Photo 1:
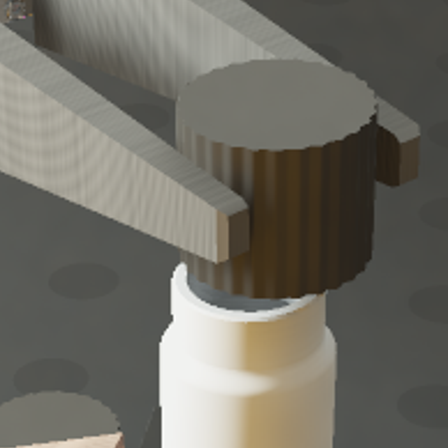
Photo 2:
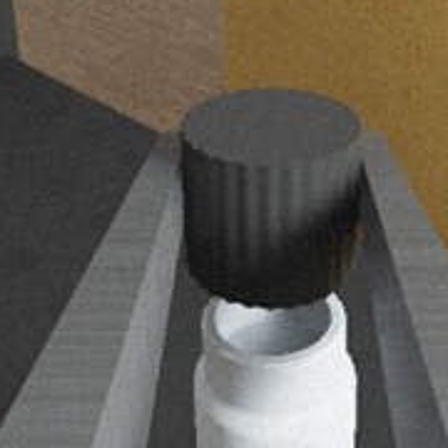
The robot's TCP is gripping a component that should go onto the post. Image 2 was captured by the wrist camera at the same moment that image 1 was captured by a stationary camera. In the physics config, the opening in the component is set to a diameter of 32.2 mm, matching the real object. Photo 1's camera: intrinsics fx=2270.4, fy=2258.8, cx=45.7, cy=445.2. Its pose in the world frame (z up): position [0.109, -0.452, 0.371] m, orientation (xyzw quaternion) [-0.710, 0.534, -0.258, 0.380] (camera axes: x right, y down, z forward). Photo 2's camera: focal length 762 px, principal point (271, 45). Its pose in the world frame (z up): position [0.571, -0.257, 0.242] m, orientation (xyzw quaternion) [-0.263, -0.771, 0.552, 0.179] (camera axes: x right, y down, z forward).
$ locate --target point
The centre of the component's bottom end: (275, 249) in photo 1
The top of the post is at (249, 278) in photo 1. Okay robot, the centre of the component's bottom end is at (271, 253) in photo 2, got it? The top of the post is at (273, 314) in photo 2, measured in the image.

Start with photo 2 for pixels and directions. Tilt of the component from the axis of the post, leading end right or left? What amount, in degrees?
Left, 1°
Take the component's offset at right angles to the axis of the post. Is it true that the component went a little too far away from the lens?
Yes
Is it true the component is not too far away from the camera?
No
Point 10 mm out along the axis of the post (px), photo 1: (249, 235)
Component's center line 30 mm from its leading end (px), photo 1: (276, 111)
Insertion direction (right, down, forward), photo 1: [0.04, 0.81, 0.58]
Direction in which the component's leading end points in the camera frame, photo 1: [0.05, 0.81, 0.58]
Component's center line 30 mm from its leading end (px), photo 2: (271, 130)
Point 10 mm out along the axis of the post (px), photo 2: (272, 275)
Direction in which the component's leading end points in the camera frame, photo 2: [0.00, 0.94, 0.33]
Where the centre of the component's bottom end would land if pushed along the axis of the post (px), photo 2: (272, 292)
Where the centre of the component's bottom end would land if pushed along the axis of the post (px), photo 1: (274, 293)
